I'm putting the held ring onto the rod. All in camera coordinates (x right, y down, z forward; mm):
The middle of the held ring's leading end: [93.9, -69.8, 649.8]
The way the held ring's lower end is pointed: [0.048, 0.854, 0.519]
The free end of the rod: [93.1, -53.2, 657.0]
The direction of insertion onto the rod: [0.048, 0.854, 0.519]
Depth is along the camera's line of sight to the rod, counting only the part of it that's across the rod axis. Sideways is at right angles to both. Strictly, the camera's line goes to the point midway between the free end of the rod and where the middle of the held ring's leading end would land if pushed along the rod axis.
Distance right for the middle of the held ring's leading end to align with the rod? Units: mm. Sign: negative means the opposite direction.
-1.4
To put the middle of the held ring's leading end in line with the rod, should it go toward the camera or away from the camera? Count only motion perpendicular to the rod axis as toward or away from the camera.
Toward
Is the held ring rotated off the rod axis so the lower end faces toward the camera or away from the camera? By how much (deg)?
0.0°
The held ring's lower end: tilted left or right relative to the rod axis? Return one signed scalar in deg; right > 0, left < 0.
0.0
